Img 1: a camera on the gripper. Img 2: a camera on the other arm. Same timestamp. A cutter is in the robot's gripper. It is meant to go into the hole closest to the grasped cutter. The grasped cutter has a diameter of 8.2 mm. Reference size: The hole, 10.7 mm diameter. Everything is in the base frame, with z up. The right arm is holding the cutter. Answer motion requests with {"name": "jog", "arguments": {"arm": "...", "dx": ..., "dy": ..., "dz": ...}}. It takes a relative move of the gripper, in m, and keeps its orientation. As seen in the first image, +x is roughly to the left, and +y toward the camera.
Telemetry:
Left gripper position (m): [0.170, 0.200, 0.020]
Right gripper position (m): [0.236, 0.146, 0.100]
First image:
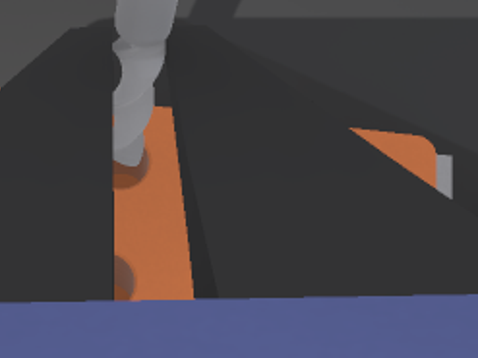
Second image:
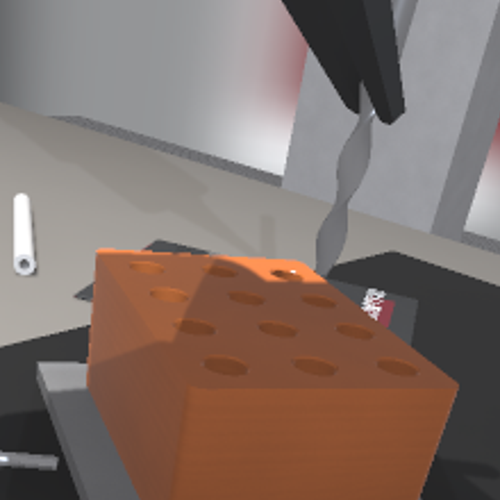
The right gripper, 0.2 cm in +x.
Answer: {"name": "jog", "arguments": {"arm": "right", "dx": 0.002, "dy": 0.000, "dz": 0.000}}
